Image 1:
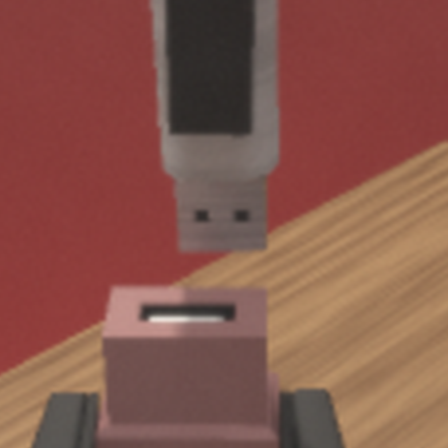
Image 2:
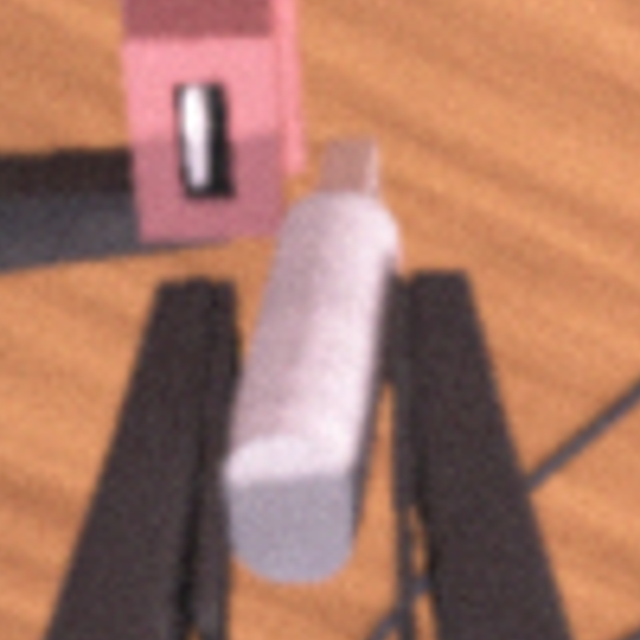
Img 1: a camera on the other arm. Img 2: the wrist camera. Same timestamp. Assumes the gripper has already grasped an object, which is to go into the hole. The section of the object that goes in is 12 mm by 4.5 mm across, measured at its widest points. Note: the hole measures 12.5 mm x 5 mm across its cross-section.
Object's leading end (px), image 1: (223, 243)
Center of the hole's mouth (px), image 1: (187, 311)
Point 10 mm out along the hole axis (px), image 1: (184, 241)
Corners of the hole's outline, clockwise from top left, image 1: (140, 302), (236, 302), (234, 321), (137, 321)
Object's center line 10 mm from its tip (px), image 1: (221, 178)
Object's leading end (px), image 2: (355, 194)
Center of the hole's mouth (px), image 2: (204, 142)
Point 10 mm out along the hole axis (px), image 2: (199, 198)
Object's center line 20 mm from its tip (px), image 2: (330, 312)
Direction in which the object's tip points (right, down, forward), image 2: [0.14, -0.56, 0.81]
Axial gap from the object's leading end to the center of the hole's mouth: 0.31 cm
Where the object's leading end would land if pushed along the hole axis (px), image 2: (355, 177)
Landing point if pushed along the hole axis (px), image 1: (224, 264)

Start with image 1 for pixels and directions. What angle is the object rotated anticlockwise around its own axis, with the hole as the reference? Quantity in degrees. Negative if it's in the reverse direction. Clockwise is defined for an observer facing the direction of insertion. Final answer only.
0

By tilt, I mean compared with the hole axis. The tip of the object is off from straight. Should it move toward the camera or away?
toward

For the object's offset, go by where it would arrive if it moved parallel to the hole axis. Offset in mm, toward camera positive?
-13.4 mm

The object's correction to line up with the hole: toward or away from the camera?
Toward
